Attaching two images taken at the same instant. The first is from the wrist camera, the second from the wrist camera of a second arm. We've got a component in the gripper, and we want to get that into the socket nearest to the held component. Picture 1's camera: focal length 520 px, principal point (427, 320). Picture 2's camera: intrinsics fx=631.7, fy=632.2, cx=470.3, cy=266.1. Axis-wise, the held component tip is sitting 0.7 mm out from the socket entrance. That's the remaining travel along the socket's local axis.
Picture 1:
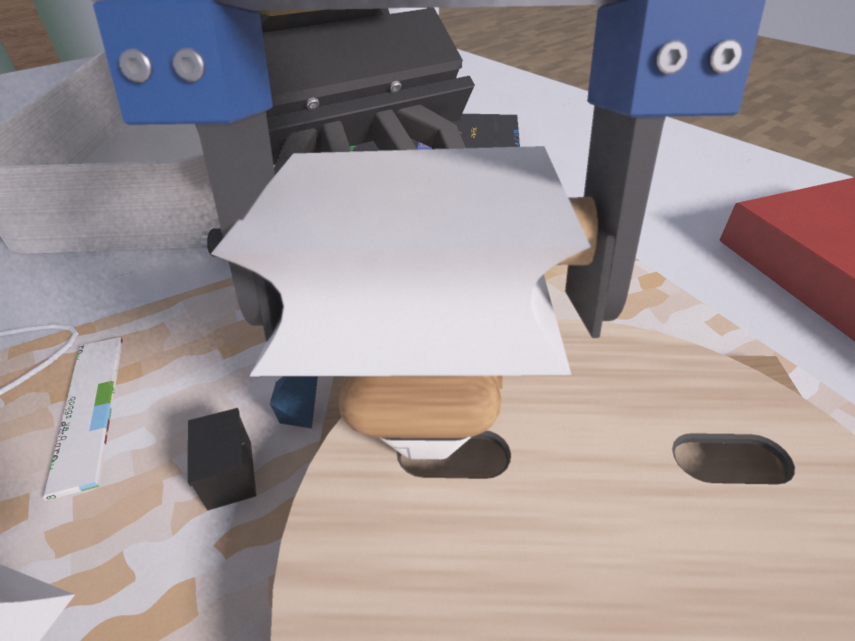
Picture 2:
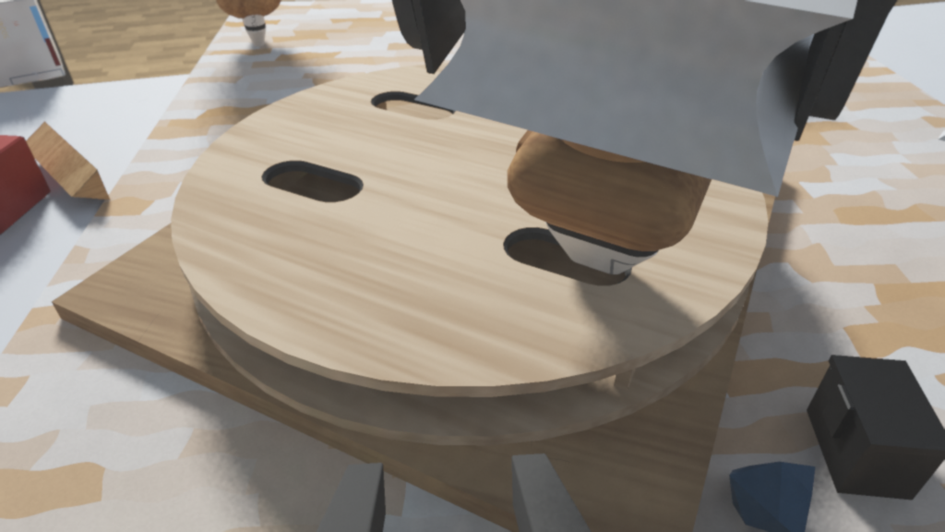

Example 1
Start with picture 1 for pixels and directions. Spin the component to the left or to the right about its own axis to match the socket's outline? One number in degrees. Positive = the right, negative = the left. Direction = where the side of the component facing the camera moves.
1

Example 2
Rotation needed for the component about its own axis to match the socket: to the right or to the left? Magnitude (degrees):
right, 1°

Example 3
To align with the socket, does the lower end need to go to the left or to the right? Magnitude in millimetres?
right, 7.4 mm

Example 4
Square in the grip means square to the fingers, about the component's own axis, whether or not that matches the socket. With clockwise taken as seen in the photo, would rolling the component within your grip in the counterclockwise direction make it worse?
No

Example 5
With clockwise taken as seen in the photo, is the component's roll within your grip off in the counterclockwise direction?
No

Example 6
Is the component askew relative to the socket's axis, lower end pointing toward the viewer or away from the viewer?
toward

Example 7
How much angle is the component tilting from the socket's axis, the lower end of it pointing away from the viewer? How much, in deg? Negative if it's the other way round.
-8
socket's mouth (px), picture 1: (453, 452)
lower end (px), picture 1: (426, 451)
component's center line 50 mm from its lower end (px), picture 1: (416, 297)
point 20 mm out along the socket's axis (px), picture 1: (455, 407)
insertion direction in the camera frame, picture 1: [0.01, 0.73, 0.68]
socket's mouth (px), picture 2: (566, 254)
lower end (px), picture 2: (596, 260)
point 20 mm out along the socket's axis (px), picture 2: (574, 181)
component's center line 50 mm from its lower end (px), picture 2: (629, 62)
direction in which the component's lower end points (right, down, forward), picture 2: [0.03, 0.69, 0.73]
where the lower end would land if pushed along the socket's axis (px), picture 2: (596, 263)
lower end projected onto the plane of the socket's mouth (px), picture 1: (426, 452)

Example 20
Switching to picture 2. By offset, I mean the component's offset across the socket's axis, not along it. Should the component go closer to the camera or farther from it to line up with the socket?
Farther

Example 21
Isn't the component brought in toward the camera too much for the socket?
Yes

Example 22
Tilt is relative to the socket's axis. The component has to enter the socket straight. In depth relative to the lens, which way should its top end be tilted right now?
Away from the lens

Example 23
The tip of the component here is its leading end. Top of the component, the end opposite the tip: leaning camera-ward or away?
Camera-ward
